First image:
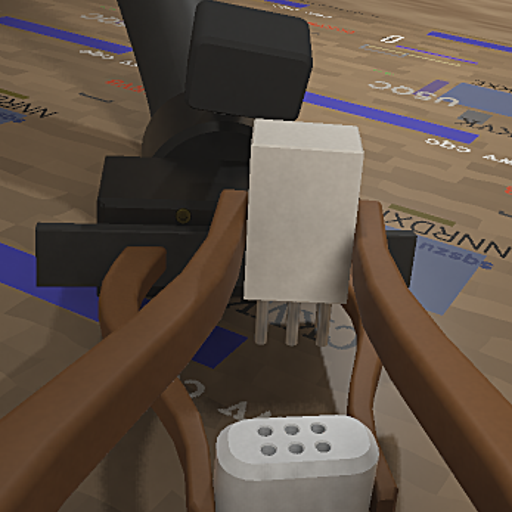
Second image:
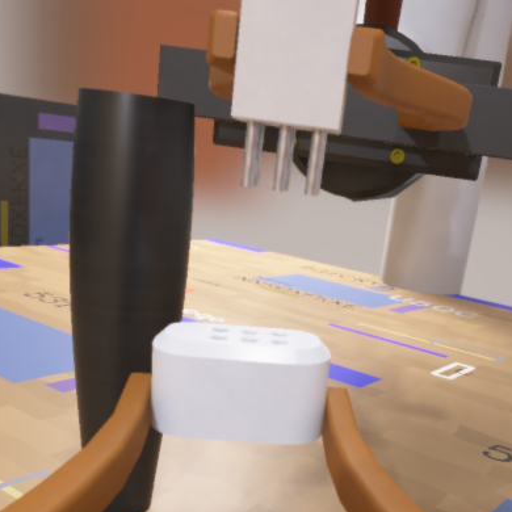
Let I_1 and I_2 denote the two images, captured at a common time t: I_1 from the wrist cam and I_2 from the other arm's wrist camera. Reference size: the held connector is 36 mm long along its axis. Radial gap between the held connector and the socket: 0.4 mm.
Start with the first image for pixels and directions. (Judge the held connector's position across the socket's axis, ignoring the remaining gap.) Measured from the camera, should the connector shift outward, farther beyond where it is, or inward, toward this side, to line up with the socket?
Outward
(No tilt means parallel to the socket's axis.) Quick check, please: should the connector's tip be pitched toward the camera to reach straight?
Yes
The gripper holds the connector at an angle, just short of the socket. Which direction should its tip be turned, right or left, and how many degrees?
Left, 2 degrees
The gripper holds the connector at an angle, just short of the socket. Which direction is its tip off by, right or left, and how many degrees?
Right, 2 degrees
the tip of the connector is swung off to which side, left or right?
right
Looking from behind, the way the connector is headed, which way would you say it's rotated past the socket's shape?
Clockwise.
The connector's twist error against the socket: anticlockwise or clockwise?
The twist error is clockwise.
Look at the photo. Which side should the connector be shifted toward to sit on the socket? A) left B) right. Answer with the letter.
B
